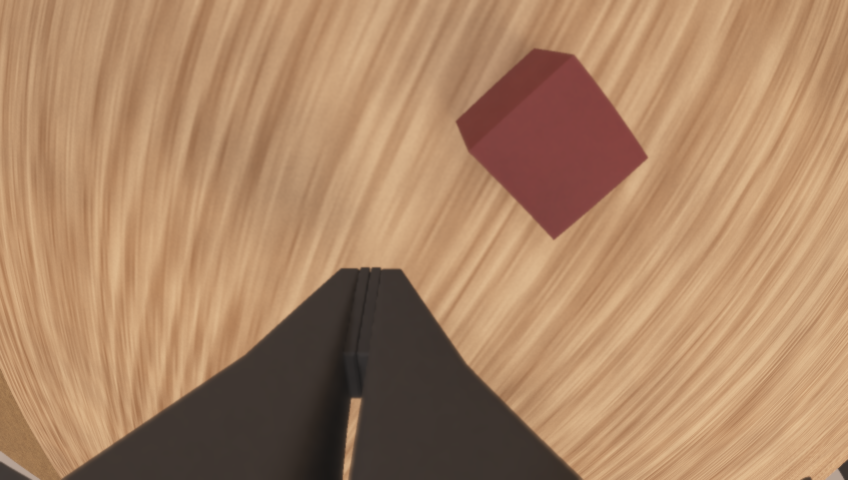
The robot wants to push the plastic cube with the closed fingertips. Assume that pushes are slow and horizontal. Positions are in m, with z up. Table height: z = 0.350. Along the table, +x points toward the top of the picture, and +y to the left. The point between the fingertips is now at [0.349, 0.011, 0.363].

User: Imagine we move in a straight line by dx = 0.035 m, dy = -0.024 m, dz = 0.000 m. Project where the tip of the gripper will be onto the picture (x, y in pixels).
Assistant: [486, 139]

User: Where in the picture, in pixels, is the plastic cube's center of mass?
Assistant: [545, 135]

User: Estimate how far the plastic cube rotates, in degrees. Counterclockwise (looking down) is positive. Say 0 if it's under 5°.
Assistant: -31
